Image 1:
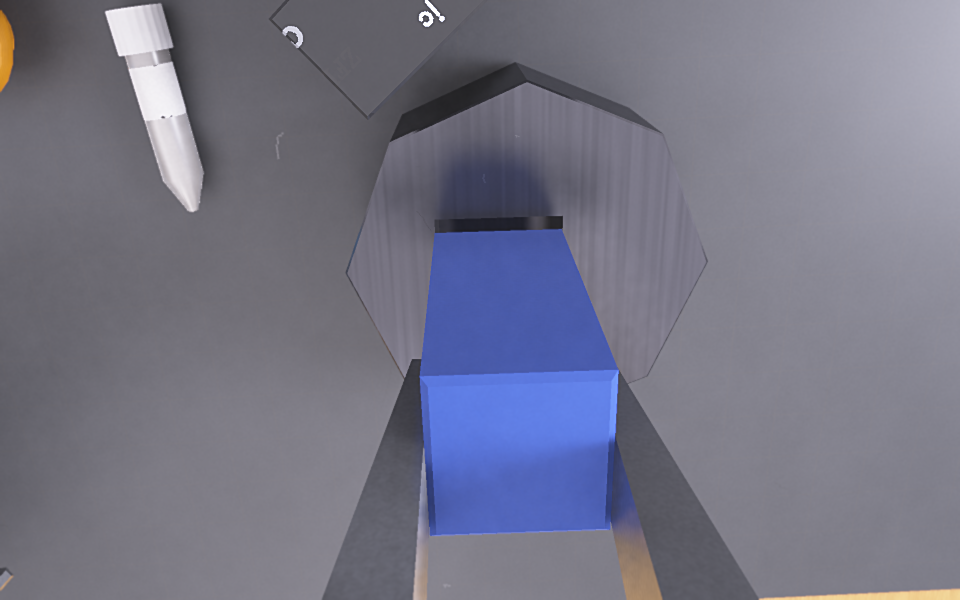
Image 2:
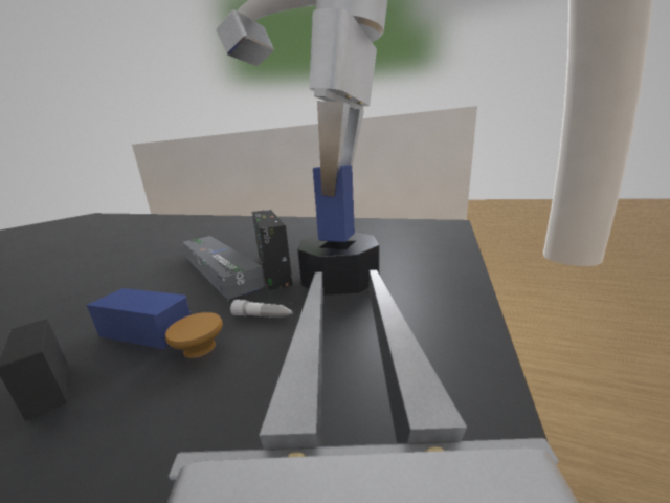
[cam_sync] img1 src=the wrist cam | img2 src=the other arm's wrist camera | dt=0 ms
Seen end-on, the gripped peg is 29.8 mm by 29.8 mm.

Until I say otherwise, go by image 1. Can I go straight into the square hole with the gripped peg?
Yes. It's lined up and straight, so push it straight in.
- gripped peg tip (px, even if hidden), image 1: [499, 288]
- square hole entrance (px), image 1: [499, 277]
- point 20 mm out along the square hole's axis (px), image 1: [503, 309]
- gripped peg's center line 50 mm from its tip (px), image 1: [511, 390]
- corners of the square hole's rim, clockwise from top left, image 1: [434, 219], [562, 215], [560, 332], [440, 336]
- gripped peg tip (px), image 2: [337, 237]
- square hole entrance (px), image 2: [337, 244]
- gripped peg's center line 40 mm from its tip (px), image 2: [334, 199]
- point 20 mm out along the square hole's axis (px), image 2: [336, 225]
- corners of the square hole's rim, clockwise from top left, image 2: [318, 247], [329, 239], [356, 240], [346, 249]
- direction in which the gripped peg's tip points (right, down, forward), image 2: [0.06, 0.94, 0.32]
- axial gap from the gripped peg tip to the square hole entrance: 7.4 mm
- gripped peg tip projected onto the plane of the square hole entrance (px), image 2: [337, 244]
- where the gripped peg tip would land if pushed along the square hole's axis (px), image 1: [497, 277]
